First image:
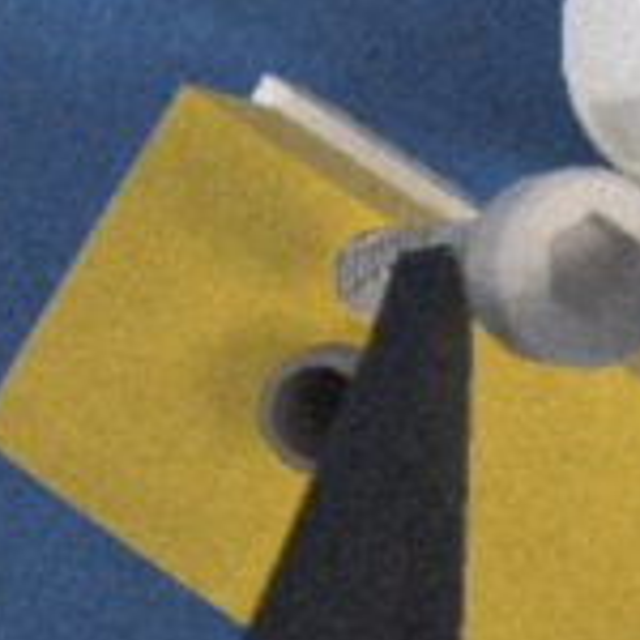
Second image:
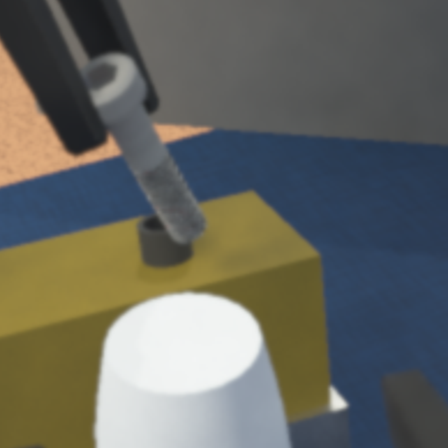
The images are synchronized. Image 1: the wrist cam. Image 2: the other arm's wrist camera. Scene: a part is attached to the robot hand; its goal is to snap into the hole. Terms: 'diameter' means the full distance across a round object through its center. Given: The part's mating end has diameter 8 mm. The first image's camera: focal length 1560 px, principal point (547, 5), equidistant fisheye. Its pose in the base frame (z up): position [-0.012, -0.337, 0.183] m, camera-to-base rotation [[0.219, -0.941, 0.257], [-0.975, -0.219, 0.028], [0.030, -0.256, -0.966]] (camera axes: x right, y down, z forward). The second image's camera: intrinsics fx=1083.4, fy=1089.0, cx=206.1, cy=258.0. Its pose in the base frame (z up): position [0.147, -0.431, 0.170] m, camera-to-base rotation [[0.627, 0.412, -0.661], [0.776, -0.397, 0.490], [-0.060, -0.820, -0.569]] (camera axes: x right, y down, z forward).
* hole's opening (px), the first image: (319, 413)
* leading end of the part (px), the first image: (373, 274)
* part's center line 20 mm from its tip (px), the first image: (457, 272)
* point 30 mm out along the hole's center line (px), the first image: (233, 471)
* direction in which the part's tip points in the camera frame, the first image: [-0.41, 0.17, 0.89]
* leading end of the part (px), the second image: (189, 228)
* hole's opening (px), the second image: (162, 222)
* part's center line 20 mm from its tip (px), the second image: (151, 163)
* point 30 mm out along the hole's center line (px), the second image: (143, 87)
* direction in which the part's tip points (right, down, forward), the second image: [0.35, 0.59, 0.73]
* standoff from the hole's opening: 3.4 mm
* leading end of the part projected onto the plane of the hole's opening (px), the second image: (191, 243)
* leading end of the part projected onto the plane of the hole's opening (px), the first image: (380, 272)
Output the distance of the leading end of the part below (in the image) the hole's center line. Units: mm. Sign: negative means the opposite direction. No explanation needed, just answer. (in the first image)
-12.7
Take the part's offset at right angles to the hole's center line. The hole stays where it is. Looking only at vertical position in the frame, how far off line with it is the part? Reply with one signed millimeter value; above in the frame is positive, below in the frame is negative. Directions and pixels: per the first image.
+12.7 mm
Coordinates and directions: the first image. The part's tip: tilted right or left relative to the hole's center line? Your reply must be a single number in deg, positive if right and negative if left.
-28
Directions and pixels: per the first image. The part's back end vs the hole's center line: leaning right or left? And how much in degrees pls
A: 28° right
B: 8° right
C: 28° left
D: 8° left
A
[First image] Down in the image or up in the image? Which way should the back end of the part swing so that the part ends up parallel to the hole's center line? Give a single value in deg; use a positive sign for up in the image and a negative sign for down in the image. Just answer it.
-3
